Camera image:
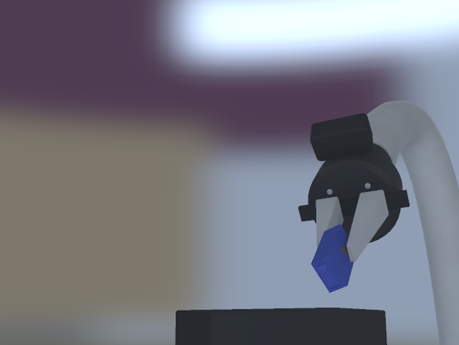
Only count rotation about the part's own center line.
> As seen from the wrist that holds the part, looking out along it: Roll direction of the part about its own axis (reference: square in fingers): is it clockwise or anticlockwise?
Clockwise
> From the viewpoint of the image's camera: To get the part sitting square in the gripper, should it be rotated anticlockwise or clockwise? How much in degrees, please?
18 degrees clockwise
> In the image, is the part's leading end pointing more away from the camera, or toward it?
Toward
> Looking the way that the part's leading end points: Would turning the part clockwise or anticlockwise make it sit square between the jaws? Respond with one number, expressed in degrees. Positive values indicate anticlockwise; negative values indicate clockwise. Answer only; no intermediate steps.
18
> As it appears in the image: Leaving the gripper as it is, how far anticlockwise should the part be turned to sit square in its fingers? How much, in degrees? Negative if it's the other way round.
-18
